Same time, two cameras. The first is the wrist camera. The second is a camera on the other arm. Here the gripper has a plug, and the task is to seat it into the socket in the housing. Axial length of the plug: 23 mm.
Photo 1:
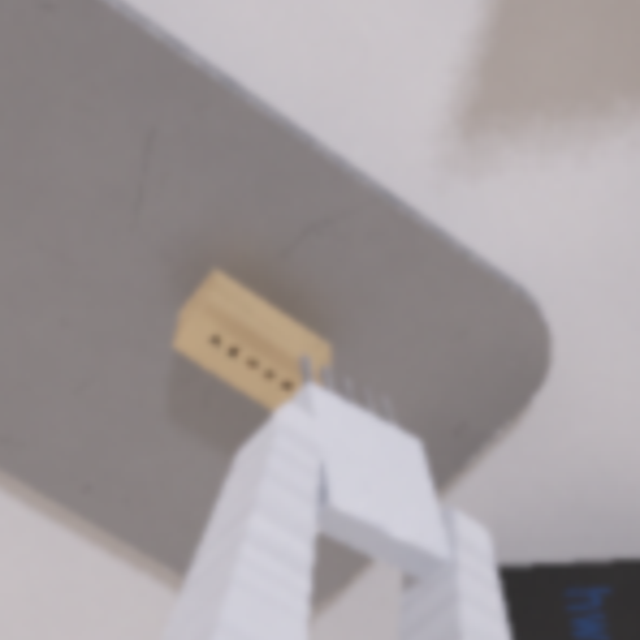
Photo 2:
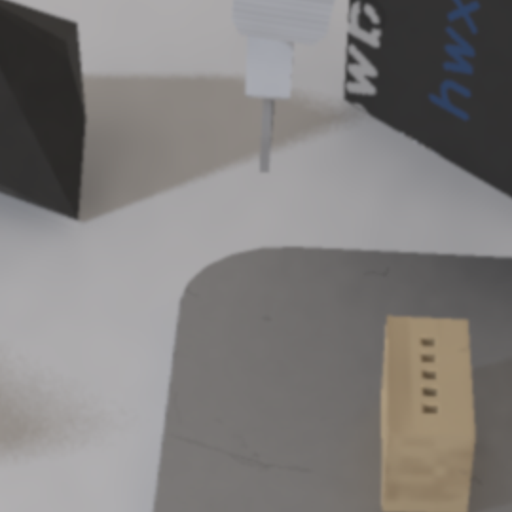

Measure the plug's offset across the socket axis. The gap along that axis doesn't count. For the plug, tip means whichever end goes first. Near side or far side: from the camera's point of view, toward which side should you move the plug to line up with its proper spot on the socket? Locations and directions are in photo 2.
Near side
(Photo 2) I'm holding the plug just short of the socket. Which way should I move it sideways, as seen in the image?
Right.
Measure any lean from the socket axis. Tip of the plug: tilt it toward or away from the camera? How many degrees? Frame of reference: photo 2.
Away, 10.2°
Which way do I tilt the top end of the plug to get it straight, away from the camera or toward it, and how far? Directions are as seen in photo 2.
Toward the camera, 10.2 degrees
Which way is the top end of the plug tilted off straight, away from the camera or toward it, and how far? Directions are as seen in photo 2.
Away from the camera, 10.2 degrees
